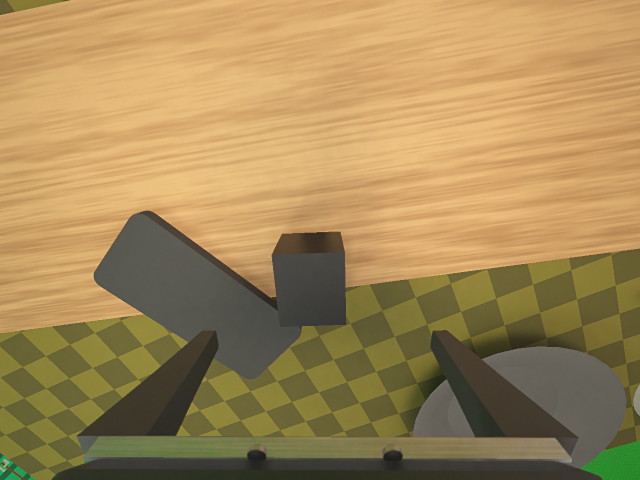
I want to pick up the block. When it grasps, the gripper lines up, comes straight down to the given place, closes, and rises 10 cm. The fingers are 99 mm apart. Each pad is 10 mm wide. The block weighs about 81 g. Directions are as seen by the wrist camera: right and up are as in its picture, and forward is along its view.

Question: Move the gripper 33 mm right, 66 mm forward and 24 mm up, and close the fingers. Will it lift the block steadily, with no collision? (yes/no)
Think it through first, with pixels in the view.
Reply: Open fingertips: [299, 270] and [437, 269]
Their height above the table: 13 mm
Way in: a finger hits the block at [288, 295].
Answer: no

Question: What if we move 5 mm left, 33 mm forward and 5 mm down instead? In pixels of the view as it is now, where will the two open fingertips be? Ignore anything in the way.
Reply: [231, 325] and [398, 324]

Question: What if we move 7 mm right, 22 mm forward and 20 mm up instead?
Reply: [247, 287] and [427, 287]

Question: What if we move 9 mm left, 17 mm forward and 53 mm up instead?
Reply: [212, 225] and [399, 224]

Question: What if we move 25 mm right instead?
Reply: [270, 338] and [484, 338]

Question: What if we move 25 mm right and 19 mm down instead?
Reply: [271, 379] and [485, 379]

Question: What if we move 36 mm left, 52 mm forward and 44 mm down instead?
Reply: [193, 375] and [342, 375]

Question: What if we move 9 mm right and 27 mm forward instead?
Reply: [252, 320] and [427, 320]
